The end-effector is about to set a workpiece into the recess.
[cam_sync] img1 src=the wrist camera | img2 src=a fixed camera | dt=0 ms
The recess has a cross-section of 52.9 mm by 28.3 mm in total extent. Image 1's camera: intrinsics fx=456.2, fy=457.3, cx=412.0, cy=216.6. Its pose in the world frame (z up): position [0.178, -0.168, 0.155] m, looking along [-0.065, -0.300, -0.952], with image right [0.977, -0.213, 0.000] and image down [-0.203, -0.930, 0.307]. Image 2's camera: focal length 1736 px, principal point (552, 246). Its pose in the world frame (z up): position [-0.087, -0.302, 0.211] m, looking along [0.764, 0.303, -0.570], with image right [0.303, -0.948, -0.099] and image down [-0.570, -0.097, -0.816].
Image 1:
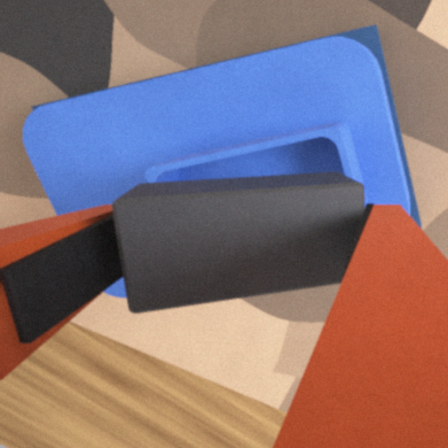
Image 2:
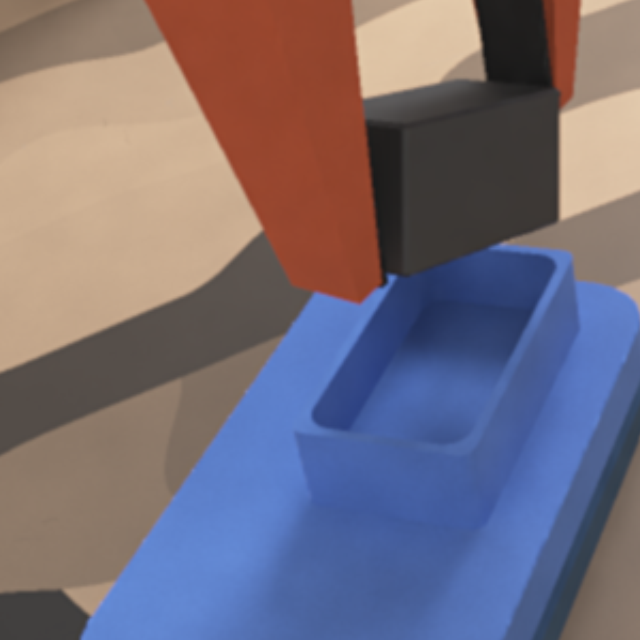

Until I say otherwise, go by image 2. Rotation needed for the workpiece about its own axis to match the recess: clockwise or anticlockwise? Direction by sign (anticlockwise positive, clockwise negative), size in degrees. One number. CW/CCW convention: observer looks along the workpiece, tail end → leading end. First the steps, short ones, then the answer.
Across its leading end, its midline runs from (386, 233) to (486, 248)
Matched to the recess, that would run from (380, 236) to (492, 245)
So it's rolled about 12° clockwise
Answer: 12
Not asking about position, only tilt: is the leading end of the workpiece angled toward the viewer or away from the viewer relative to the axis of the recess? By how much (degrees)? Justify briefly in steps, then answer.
If it were straight, the workpiece would be seen about 56° from end-on
It's seen about 77° from end-on
Its tail end leans 77 - 56 = 21° away from the viewer, so its leading end points toward the viewer
Answer: toward, 21°
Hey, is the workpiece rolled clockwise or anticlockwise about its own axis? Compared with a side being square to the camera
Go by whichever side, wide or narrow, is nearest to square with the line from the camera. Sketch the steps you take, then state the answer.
Across its leading end, its midline runs from (386, 233) to (486, 248)
Square to the camera, that would run from (374, 241) to (496, 240)
So it's rolled about 35° clockwise
Answer: clockwise
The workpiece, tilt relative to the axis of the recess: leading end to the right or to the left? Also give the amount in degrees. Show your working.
Leading end at (435, 241)
20 mm back along its center line: (434, 123)
If it were straight, that would be at (418, 140)
The difference has a component of 18.6 px to the right
At about 6.1 px/mm, that's 18.6 / 6.1 = 3.0 mm
Its tail end leans asin(3.0 / 20) = 9° that way, so its leading end points to the left
Answer: left, 9°
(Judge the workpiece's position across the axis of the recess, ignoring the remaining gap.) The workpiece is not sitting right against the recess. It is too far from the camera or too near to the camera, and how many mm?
Too far from the camera, by 3.2 mm.
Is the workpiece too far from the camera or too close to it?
Too far from the camera, by 3.2 mm.
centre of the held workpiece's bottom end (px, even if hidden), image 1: (249, 220)
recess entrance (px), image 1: (257, 202)
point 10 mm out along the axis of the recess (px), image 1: (245, 213)
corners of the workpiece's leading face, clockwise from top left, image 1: (139, 186), (337, 174), (341, 249), (152, 272)
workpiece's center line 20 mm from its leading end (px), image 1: (253, 239)
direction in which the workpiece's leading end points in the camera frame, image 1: [-0.37, -0.19, 0.91]
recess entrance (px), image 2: (439, 336)
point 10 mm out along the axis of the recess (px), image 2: (431, 290)
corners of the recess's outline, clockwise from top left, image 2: (419, 241), (562, 256), (463, 447), (302, 425)
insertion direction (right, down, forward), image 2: [0.10, 0.82, 0.57]
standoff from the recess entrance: 17.6 mm
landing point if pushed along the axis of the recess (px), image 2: (449, 323)
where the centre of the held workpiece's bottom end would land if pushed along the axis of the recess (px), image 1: (270, 201)
